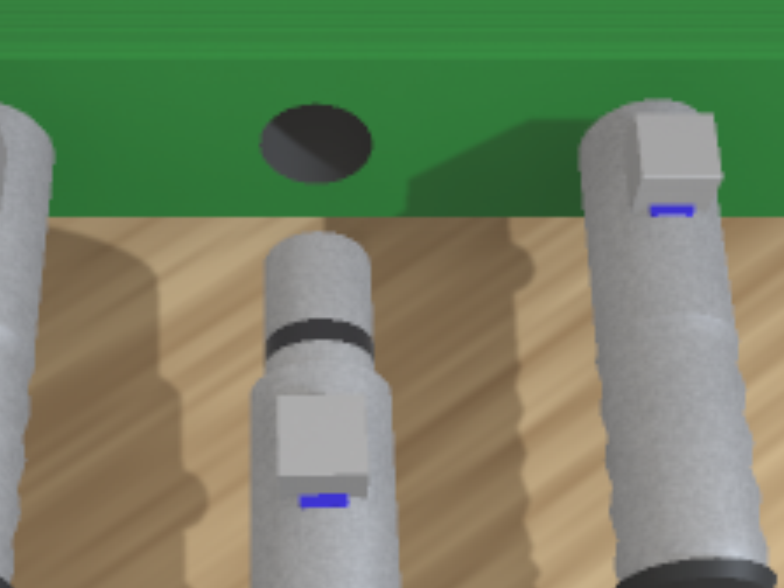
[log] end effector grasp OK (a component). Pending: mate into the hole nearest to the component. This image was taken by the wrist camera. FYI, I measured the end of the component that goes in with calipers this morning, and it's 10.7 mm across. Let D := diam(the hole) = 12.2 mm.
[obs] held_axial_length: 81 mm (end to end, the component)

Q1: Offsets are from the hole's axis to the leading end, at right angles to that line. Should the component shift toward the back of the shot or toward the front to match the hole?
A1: Toward the back
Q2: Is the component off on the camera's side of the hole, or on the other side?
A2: the camera's side
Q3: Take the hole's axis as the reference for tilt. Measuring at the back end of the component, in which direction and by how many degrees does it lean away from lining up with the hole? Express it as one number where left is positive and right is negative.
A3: -2°
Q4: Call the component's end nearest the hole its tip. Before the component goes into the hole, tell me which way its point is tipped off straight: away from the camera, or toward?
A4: Toward
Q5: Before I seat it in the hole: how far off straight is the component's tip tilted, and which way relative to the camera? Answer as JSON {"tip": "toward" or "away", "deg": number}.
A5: {"tip": "toward", "deg": 2}
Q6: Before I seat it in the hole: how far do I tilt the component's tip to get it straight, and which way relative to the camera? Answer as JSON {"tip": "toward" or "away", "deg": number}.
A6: {"tip": "away", "deg": 2}
